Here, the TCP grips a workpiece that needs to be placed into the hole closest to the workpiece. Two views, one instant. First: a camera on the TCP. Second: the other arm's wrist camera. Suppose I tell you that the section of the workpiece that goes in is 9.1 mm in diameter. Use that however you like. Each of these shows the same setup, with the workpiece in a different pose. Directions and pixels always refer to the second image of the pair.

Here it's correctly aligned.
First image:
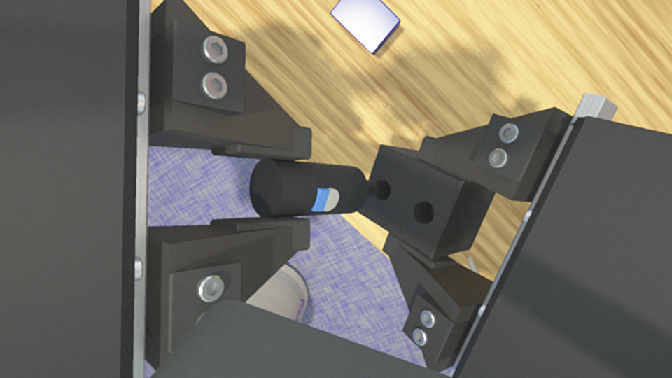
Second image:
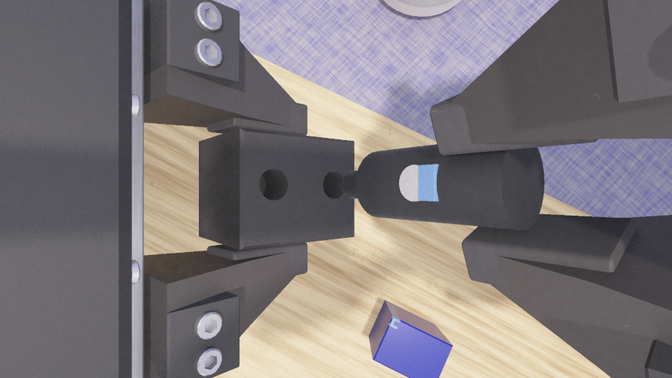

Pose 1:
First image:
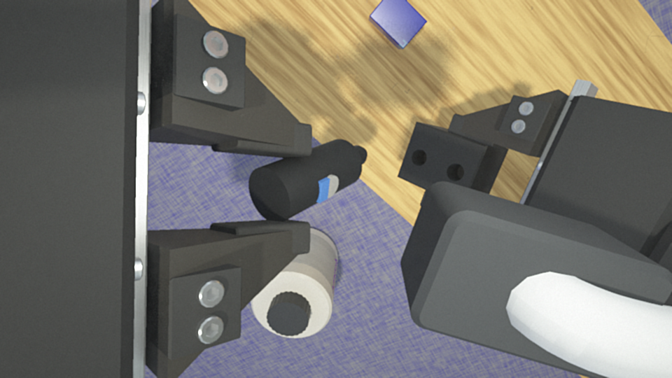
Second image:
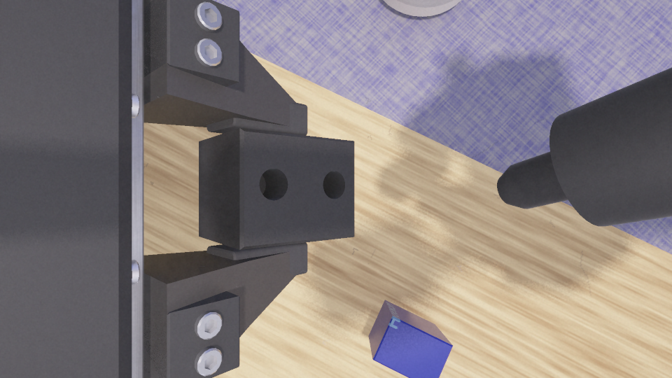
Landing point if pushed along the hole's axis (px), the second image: [324, 189]
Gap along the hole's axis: 61 mm
